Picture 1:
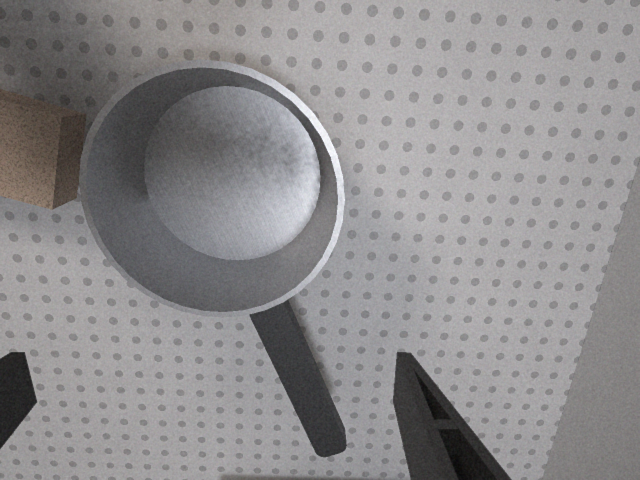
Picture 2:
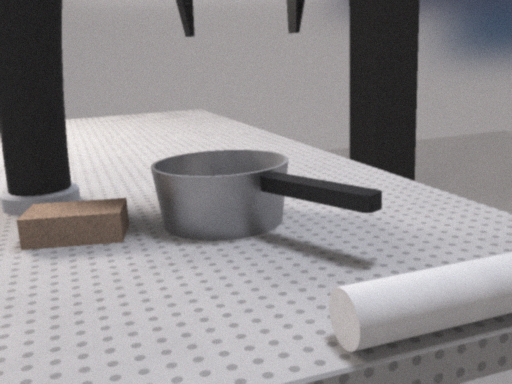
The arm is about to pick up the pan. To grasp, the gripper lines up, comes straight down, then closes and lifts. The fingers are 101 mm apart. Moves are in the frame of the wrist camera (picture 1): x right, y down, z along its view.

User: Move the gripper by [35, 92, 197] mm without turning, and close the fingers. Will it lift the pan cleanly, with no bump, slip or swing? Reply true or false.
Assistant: false

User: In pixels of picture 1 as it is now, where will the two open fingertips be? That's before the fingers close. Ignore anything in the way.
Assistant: [258, 418] and [396, 417]

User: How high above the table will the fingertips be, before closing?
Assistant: 30 mm
